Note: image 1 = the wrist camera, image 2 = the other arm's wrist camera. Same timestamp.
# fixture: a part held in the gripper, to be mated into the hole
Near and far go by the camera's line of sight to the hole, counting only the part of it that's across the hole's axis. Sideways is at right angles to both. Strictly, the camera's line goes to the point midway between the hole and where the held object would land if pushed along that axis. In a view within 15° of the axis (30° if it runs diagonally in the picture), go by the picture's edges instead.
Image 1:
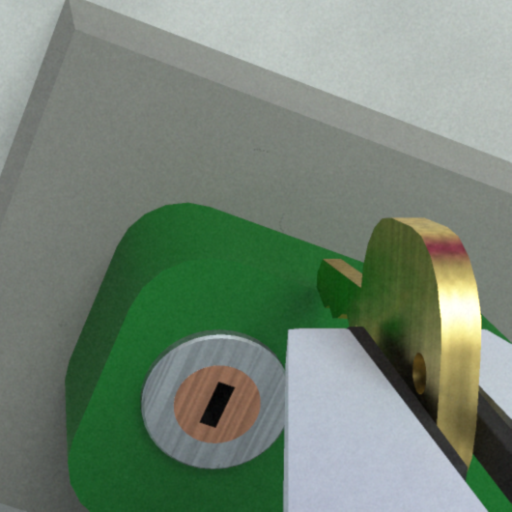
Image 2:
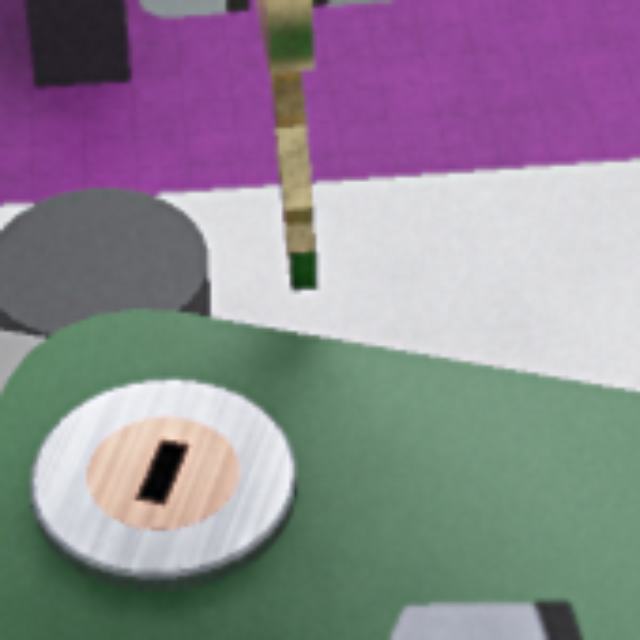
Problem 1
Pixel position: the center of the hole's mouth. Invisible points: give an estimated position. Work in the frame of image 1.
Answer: x=217, y=404
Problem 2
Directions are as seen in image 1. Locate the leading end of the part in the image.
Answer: x=325, y=279
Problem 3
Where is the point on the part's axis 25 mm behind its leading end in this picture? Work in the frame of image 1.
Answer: x=374, y=320
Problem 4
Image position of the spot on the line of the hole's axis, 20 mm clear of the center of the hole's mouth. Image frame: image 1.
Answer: x=241, y=478
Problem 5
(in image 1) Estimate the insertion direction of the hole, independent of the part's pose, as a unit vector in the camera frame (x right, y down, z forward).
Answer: [0.00, -0.31, 0.95]
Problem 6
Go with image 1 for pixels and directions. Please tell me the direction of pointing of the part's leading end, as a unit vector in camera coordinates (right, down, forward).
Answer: [0.04, -0.14, 0.99]
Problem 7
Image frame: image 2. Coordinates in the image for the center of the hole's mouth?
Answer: x=163, y=472
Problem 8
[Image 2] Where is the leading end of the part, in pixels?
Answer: x=304, y=284
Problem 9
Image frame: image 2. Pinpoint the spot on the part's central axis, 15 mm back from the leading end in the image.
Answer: x=292, y=141
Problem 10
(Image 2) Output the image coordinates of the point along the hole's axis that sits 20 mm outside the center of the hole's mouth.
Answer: x=148, y=301
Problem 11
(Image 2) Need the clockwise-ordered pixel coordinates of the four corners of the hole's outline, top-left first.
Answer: x=160, y=438, x=191, y=444, x=165, y=506, x=134, y=500
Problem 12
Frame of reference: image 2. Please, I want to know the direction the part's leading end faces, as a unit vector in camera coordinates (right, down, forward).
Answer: [0.08, 0.81, 0.57]
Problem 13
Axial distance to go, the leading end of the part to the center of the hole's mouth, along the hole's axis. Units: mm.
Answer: 1 mm
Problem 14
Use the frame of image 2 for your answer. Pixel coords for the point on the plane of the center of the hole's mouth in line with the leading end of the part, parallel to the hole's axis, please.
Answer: x=304, y=295
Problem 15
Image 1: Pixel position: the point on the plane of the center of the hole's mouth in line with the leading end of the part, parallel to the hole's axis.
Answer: x=323, y=276
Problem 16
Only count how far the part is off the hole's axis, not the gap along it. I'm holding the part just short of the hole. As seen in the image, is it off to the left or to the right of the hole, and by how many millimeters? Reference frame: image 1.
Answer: To the right, 22 mm
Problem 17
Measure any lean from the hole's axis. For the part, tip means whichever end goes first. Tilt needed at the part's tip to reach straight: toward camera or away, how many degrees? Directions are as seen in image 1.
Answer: Toward, 10°
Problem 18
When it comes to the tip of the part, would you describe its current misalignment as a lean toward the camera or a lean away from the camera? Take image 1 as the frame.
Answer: Away
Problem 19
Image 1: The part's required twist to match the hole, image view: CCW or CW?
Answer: CW
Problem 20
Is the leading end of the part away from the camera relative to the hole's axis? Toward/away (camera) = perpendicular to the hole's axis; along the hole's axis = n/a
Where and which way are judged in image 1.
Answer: no
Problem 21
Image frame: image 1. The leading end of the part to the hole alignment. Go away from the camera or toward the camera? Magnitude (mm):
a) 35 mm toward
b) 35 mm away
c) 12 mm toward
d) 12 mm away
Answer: d
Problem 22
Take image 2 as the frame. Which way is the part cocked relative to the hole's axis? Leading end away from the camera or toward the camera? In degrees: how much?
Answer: toward, 10 degrees
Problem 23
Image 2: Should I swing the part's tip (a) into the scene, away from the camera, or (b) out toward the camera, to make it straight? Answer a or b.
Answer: a
